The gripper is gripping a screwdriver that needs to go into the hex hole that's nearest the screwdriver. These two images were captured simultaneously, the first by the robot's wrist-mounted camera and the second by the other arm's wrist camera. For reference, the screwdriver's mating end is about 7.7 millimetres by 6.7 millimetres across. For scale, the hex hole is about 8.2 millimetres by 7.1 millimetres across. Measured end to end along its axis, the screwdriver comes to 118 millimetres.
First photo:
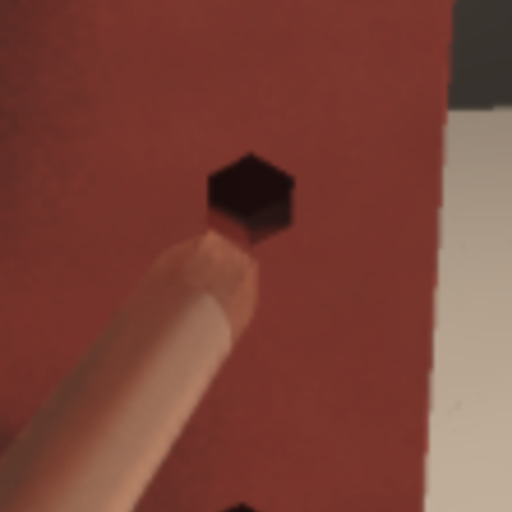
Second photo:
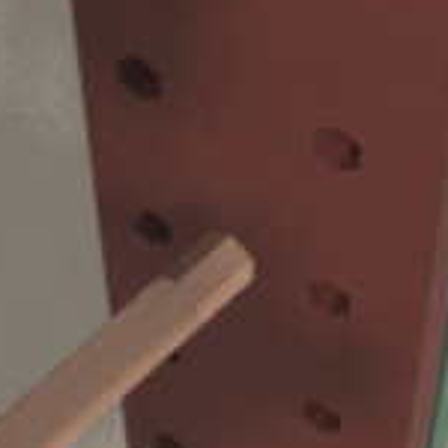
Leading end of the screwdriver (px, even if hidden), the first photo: (210, 278)
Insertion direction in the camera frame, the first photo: [0.11, -0.27, 0.96]
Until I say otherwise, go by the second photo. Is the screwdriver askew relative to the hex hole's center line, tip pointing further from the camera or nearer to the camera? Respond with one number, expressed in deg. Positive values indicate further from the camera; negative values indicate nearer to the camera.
-10
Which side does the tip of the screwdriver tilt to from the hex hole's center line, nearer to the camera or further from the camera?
Nearer
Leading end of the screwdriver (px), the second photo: (234, 252)
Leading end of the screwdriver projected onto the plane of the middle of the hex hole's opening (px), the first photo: (209, 200)
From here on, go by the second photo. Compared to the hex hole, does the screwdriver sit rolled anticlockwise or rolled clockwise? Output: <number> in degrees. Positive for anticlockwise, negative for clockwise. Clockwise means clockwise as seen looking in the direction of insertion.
-1
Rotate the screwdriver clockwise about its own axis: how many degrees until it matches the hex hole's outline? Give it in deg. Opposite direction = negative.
-1
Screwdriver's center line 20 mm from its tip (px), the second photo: (119, 355)
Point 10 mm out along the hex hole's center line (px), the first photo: (253, 233)
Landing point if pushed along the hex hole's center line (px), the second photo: (313, 141)
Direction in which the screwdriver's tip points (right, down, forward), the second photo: [0.71, -0.60, 0.38]
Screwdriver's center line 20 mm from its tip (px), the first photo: (130, 393)
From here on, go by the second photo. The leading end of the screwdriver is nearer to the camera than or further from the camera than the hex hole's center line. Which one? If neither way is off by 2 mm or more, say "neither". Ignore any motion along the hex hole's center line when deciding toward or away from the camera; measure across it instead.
neither
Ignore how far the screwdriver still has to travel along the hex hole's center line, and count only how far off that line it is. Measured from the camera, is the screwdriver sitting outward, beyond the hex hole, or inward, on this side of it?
Outward
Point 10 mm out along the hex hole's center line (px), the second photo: (302, 199)
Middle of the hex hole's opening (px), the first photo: (250, 200)
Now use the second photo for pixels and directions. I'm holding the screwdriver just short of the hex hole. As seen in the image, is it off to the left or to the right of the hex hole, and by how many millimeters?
To the left, 3.1 mm
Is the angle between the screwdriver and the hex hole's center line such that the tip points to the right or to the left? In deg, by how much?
12° right
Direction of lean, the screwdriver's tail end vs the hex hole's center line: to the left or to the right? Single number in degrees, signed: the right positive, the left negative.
-12
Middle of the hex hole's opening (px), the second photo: (336, 149)
